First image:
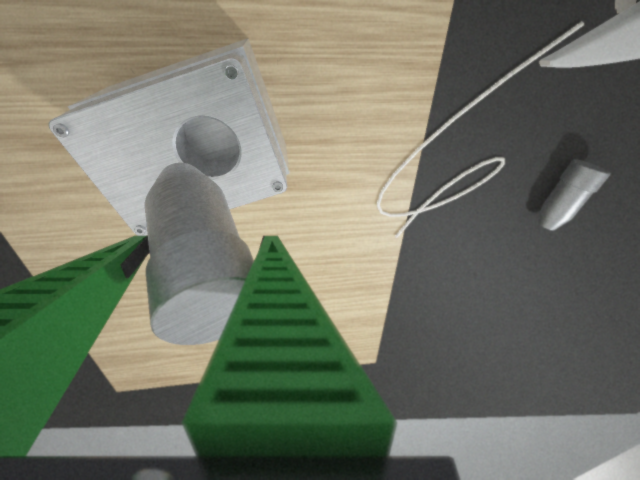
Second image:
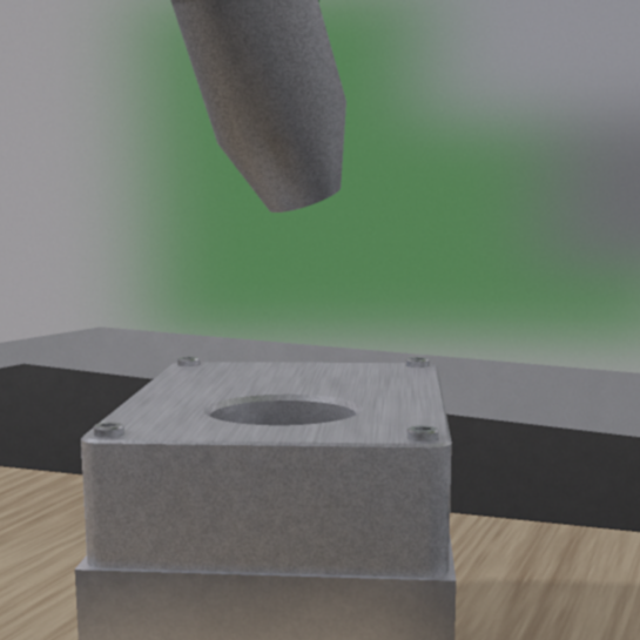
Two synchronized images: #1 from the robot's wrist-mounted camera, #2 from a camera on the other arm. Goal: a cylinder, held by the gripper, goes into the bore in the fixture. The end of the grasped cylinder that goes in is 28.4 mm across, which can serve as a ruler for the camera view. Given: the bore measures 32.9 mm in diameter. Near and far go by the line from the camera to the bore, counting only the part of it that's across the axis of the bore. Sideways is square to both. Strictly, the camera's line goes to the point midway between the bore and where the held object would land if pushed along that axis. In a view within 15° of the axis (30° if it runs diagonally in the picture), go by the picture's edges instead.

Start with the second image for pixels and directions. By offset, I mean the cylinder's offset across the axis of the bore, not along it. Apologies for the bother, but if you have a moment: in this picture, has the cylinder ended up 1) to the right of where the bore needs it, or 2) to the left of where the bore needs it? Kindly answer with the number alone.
1
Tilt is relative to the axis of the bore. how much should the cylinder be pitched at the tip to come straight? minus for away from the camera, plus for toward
+12°
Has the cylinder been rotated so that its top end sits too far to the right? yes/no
no
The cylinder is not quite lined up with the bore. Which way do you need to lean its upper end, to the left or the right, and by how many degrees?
To the right, 16°
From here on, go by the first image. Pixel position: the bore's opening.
x=207, y=149
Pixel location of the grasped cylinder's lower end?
x=181, y=179
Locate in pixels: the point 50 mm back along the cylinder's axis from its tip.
x=203, y=270
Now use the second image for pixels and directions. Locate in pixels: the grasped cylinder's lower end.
x=304, y=198
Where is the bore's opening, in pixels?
x=282, y=408
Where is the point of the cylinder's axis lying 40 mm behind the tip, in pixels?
x=247, y=11
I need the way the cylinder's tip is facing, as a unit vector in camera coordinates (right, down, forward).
[0.31, 0.87, 0.37]
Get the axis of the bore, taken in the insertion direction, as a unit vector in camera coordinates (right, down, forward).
[0.02, 0.98, 0.21]
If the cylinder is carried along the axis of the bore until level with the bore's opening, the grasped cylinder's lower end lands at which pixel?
x=306, y=407
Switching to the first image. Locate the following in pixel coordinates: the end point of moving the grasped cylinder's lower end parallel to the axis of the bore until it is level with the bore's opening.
x=200, y=141
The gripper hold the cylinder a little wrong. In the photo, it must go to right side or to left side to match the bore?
Right side
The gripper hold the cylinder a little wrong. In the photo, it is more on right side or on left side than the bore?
Left side
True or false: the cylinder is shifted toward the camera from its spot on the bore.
True
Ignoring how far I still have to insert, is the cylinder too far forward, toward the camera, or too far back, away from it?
It's too far forward.
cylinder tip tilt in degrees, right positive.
-20
